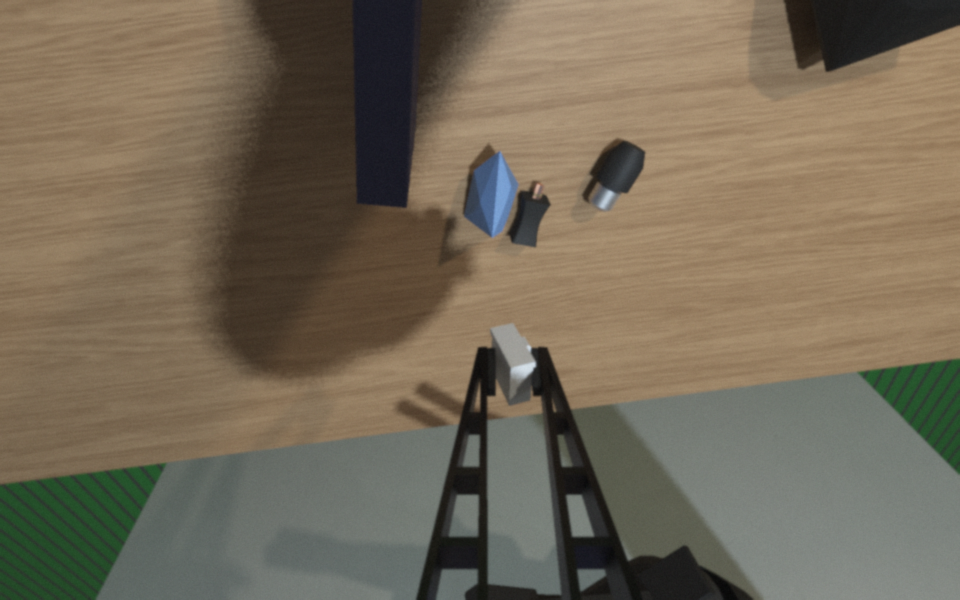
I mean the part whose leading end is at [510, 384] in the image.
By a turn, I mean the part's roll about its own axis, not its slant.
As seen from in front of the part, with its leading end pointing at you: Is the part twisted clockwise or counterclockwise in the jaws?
Clockwise
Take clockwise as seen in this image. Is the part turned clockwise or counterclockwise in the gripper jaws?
Counterclockwise
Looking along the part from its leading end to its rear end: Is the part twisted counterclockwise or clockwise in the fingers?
Clockwise
